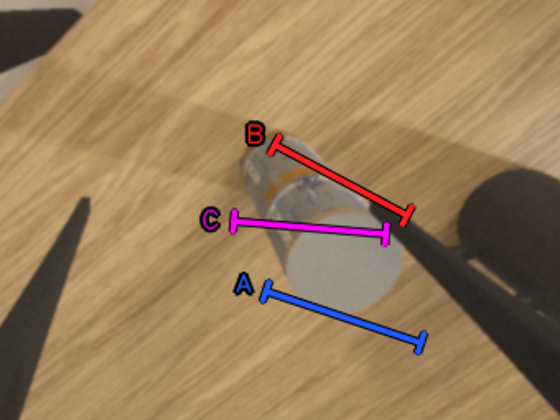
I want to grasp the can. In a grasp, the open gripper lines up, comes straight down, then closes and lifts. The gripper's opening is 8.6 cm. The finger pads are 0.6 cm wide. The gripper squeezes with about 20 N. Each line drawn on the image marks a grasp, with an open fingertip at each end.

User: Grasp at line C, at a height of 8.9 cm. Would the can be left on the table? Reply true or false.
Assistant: false
